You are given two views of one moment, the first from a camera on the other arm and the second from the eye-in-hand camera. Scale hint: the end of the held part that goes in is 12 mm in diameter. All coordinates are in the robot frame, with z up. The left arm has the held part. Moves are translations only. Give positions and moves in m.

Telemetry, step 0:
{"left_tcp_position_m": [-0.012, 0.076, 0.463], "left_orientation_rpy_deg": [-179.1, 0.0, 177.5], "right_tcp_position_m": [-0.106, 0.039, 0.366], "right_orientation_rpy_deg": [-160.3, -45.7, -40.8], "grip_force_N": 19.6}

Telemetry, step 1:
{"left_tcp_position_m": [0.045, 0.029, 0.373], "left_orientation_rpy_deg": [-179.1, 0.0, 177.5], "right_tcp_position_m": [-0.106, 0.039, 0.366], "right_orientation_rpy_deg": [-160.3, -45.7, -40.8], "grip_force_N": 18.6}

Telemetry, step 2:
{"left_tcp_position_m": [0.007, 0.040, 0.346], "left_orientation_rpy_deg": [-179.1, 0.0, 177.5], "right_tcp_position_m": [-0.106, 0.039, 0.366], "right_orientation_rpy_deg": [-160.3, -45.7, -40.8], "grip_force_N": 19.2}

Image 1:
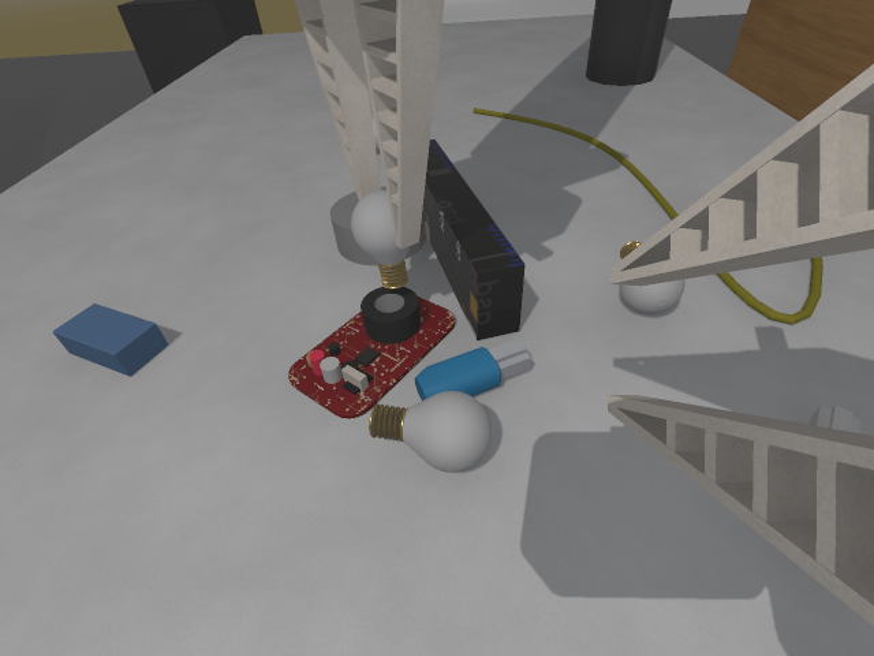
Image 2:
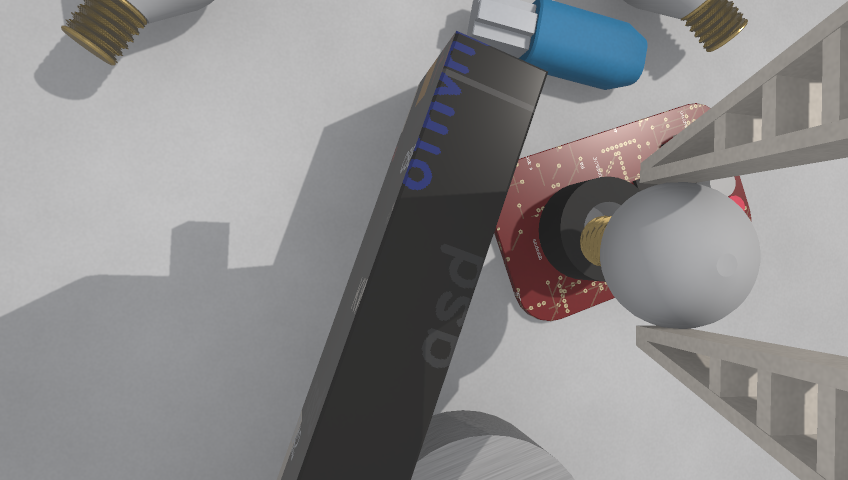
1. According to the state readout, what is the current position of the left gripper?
[0.007, 0.040, 0.346]

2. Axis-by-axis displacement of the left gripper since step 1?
[-0.038, 0.011, -0.027]

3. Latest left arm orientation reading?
[-179.1, 0.0, 177.5]

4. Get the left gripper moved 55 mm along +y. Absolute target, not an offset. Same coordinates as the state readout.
[0.007, 0.095, 0.346]
